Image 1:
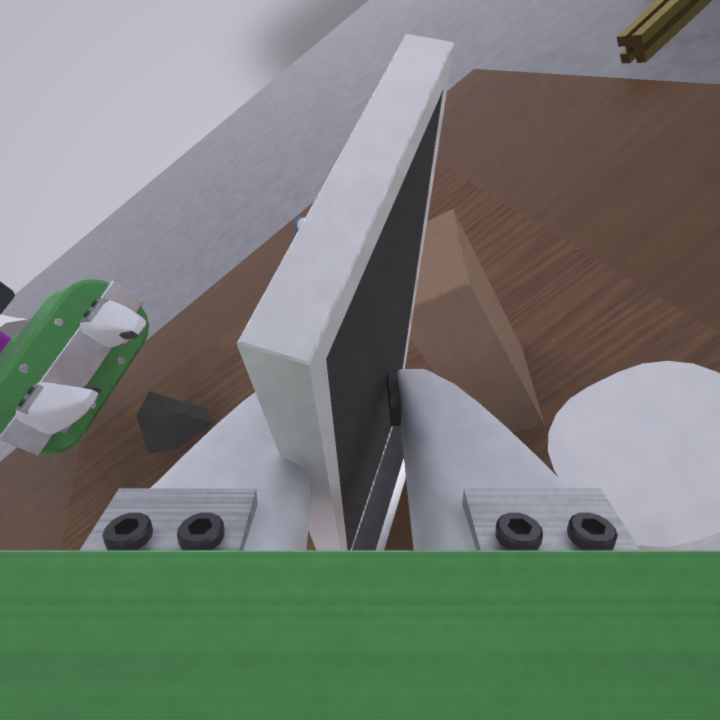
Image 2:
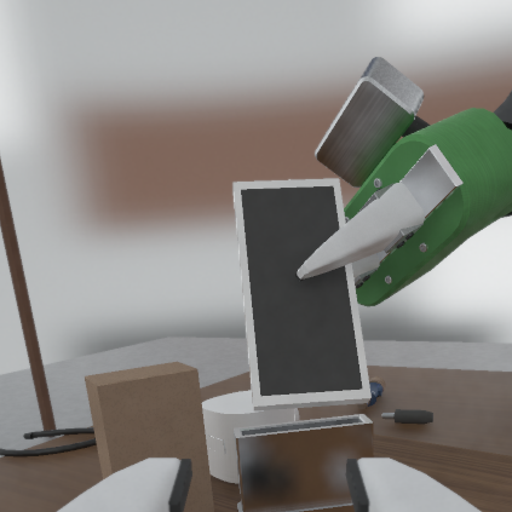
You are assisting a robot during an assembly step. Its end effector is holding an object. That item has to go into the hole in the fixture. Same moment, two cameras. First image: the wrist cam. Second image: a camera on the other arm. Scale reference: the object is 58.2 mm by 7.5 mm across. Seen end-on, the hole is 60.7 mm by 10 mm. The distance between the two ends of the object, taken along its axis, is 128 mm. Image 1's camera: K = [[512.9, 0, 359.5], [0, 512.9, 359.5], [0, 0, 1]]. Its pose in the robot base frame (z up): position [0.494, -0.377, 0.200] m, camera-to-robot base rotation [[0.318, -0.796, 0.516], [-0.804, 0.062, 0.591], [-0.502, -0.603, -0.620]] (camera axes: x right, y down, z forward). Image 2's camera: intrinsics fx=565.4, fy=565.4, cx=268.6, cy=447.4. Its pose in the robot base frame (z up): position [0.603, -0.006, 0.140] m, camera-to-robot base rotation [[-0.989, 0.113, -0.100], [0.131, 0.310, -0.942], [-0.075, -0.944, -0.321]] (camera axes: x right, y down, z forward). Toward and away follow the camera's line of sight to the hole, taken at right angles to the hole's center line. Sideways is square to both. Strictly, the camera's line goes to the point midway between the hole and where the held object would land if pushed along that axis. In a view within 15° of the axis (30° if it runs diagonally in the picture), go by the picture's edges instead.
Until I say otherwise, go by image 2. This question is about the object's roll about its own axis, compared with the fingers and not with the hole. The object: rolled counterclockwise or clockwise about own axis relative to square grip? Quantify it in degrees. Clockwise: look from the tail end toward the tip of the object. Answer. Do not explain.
19° clockwise
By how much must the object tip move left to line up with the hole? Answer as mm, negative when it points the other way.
5.5
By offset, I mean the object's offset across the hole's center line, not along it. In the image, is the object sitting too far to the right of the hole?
Yes
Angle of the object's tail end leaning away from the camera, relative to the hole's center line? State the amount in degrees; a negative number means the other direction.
33
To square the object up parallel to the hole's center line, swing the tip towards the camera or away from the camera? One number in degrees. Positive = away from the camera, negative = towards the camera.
33
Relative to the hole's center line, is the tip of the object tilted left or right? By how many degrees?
3° right
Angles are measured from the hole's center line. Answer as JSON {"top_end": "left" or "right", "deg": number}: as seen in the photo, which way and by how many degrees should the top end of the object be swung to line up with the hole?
{"top_end": "right", "deg": 3}
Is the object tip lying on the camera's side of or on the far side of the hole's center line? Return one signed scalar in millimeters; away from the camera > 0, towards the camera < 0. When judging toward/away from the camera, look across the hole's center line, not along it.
0.7
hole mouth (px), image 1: (383, 479)
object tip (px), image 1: (363, 481)
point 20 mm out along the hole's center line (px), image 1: (354, 452)
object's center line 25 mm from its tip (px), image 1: (363, 455)
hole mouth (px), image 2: (302, 425)
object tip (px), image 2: (312, 404)
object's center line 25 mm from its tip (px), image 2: (306, 358)
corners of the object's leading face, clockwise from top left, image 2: (254, 406), (371, 398), (367, 403), (253, 411)
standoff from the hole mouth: 10.2 mm
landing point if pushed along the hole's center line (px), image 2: (313, 424)
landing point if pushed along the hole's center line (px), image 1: (377, 494)
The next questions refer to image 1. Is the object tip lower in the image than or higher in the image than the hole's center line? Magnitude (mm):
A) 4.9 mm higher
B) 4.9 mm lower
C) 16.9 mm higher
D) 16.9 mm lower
B
